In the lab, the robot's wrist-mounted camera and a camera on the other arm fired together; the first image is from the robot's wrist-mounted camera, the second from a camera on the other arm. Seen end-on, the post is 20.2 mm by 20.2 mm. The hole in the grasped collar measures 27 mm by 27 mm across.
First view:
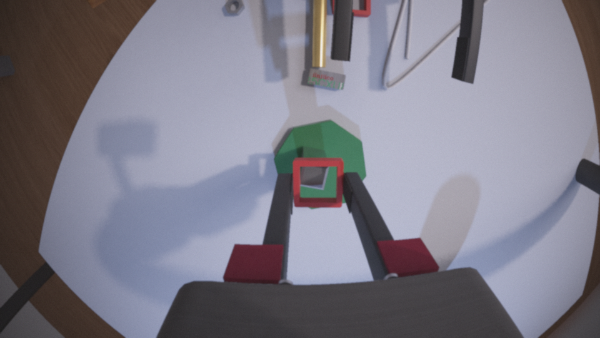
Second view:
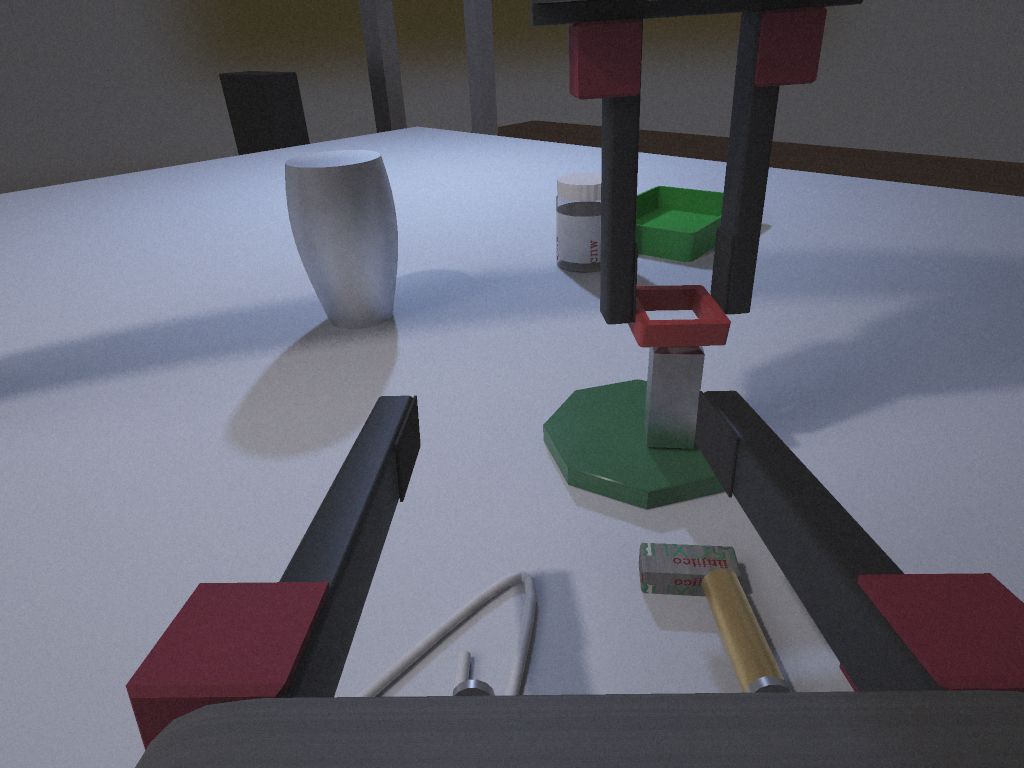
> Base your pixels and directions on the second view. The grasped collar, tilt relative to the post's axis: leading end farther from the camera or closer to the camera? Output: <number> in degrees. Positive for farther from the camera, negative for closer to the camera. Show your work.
Leading end at (670, 325)
10 mm back along its center line: (674, 303)
If it were straight, that would be at (672, 302)
The difference has a component of 0.5 px closer to the camera
At about 0.95 px/mm, that's 0.5 / 0.95 = 0.5 mm
Its tail end leans asin(0.5 / 10) = 3° that way, so its leading end points farther from the camera
Answer: 3
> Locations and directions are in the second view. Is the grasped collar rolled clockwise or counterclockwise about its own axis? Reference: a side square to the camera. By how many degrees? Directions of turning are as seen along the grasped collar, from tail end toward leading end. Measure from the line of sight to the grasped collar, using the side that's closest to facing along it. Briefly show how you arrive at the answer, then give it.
Across its leading end, its midline runs from (628, 326) to (712, 324)
Square to the camera, that would run from (628, 319) to (714, 331)
So it's rolled about 21° counterclockwise
Answer: 21° counterclockwise
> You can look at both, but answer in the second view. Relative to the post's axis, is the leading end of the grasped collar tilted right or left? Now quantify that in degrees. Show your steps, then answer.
Leading end at (670, 325)
10 mm back along its center line: (674, 303)
If it were straight, that would be at (672, 302)
The difference has a component of 1.8 px right
At about 2.54 px/mm, that's 1.8 / 2.54 = 0.7 mm
Its tail end leans asin(0.7 / 10) = 4° that way, so its leading end points left
Answer: 4° left
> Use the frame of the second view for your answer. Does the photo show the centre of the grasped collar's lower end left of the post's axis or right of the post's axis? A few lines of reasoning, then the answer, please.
Leading end at (670, 325), post at (677, 338)
Gap along the axis ≈ 6.1 mm
Pushed straight on, it lands at (669, 338)
Its miss has a component of 7.8 px left
Scale that way ≈ 2.47 px/mm
Offset = 7.8 / 2.47 = 3.2 mm
Answer: Left
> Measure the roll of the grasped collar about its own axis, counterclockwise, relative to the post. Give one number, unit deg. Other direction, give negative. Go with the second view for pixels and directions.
12
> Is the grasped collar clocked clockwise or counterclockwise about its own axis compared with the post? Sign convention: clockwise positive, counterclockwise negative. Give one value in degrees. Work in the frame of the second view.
-12
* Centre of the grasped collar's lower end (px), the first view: (318, 180)
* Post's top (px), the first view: (313, 176)
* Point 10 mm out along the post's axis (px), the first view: (314, 181)
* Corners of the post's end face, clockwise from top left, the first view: (305, 165), (326, 168), (321, 188), (301, 184)
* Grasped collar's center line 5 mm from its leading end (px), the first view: (318, 182)
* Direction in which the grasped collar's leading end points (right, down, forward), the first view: [0.07, -0.27, 0.96]
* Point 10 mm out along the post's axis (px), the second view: (679, 316)
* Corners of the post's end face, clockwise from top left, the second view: (656, 330), (694, 330), (699, 347), (658, 347)
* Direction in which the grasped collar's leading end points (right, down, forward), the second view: [-0.01, 0.83, 0.55]
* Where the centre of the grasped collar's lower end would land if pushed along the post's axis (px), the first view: (317, 177)
